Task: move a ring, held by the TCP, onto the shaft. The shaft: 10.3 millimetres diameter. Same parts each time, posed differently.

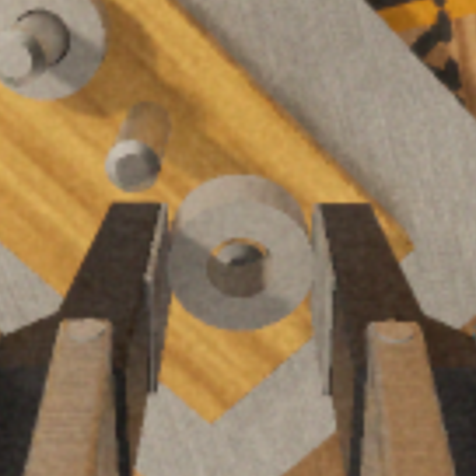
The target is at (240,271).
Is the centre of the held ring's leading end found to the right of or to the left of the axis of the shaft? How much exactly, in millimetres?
0 mm

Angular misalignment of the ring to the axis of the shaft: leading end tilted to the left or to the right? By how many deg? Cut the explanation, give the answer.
1 degree left

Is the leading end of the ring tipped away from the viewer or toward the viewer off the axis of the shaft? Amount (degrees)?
5 degrees toward

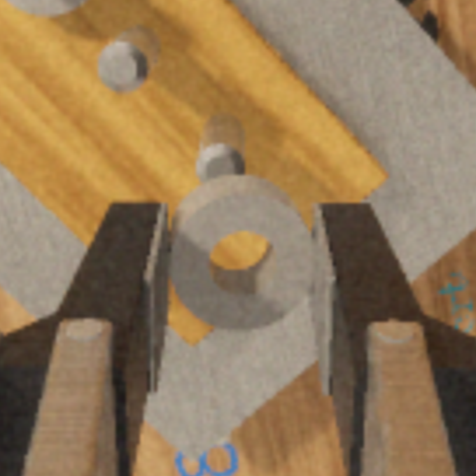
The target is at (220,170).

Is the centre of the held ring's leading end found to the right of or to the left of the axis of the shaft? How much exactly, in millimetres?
4 mm right

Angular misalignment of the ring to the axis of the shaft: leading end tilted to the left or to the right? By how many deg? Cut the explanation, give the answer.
6 degrees left

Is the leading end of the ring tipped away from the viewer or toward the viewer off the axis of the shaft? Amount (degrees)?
1 degree toward

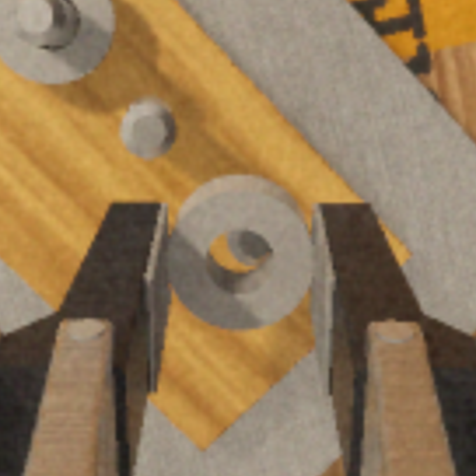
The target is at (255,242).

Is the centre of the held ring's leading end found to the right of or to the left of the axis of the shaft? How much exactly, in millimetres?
3 mm left

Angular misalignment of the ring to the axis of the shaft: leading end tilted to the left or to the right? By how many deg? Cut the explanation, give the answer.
5 degrees right

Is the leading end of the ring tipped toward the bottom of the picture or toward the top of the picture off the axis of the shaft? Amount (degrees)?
6 degrees up

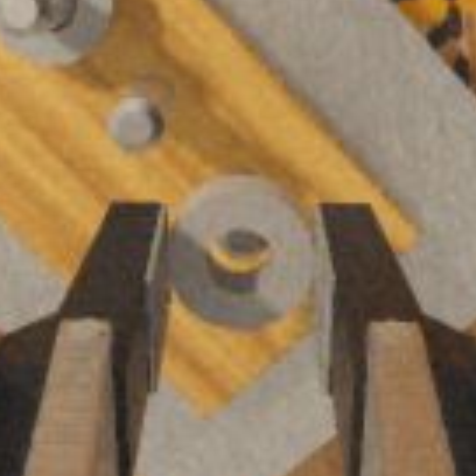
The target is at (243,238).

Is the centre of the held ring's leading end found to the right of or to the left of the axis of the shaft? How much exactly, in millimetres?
1 mm left

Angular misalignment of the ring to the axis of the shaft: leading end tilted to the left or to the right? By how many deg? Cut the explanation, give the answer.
0 degrees

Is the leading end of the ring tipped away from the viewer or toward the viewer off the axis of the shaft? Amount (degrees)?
0 degrees

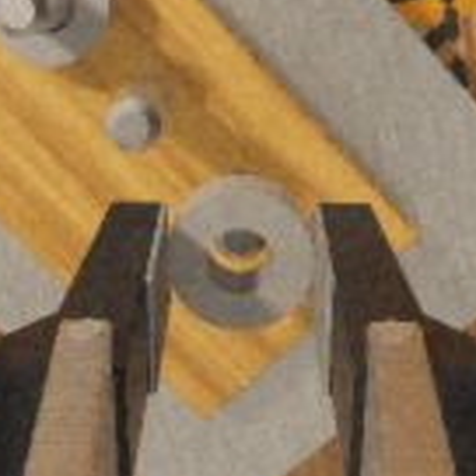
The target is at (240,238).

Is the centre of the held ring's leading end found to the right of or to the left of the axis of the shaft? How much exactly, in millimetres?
0 mm

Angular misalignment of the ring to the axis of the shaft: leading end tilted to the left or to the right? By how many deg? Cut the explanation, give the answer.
0 degrees

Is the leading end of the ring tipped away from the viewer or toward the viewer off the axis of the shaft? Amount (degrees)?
0 degrees

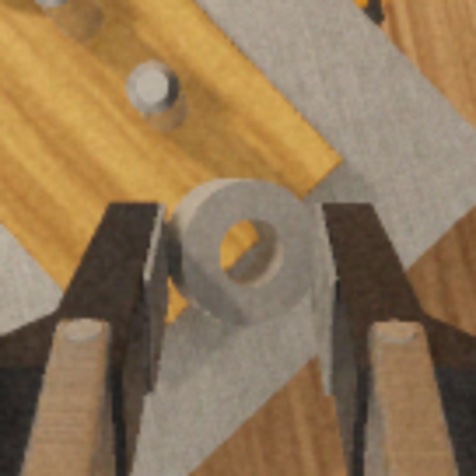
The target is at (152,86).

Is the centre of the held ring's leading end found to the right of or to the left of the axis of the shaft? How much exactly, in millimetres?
15 mm right

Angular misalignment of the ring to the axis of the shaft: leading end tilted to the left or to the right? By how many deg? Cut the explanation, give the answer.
20 degrees left

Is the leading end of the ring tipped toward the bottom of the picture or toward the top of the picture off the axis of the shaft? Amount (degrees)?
4 degrees up

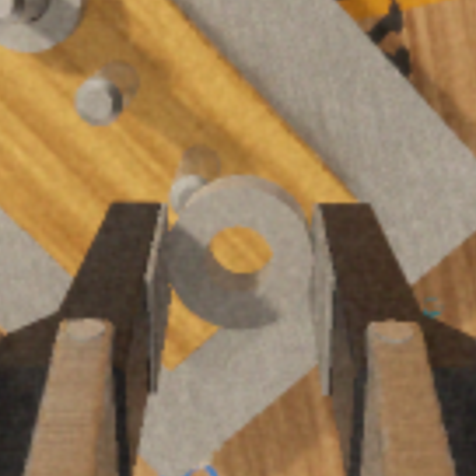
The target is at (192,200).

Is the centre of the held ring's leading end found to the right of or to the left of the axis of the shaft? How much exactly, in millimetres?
11 mm right

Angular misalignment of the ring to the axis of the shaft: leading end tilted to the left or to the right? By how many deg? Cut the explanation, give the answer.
4 degrees right

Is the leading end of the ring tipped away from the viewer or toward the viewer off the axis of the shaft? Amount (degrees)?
3 degrees away

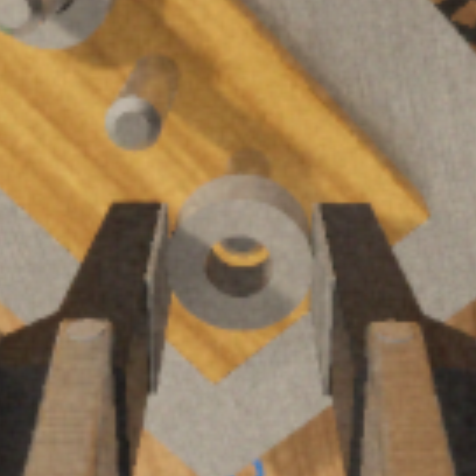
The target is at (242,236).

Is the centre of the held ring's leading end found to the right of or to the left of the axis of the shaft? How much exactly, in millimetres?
0 mm

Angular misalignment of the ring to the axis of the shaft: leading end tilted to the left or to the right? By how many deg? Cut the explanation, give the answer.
0 degrees

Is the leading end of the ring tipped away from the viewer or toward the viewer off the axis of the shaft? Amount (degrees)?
0 degrees
